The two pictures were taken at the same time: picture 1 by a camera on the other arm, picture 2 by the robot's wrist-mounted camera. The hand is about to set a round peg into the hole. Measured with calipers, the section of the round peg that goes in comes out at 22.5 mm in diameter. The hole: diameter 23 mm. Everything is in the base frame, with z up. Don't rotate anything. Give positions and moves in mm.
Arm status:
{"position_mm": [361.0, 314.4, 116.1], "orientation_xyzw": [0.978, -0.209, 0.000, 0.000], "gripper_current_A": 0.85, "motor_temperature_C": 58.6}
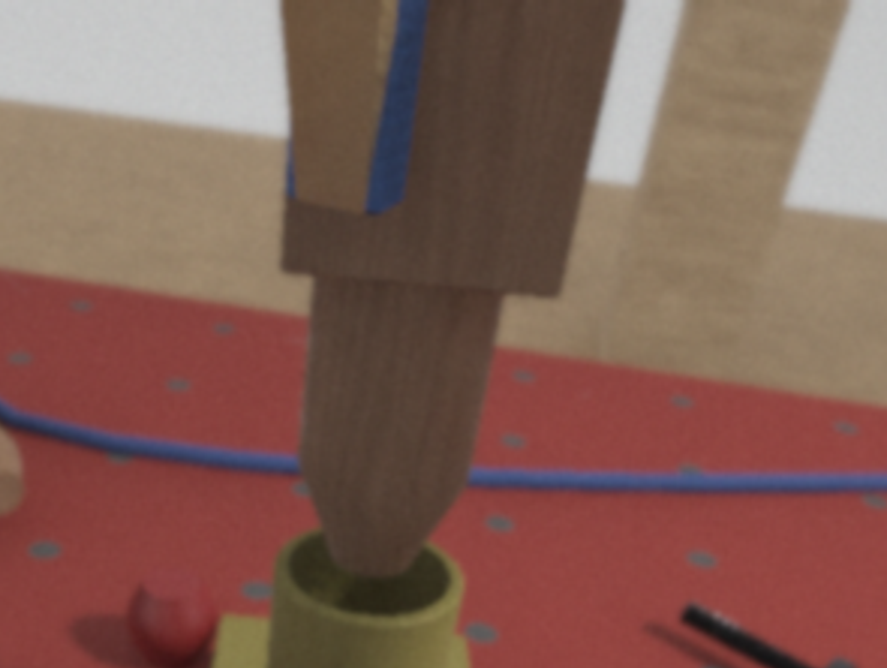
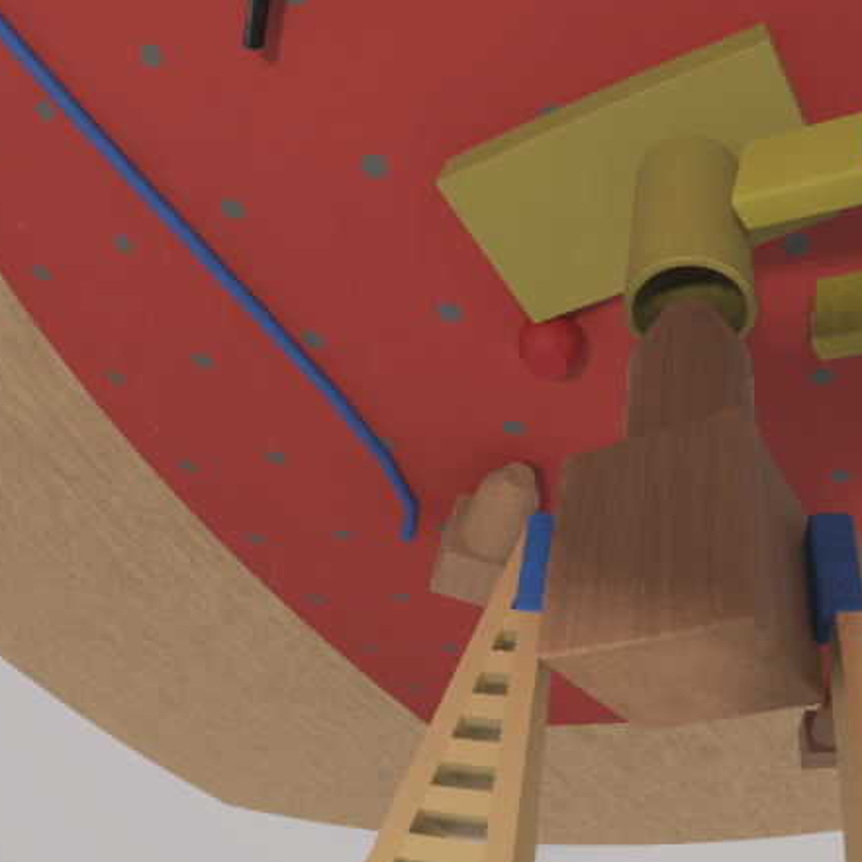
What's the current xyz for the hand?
[361.0, 314.4, 116.1]
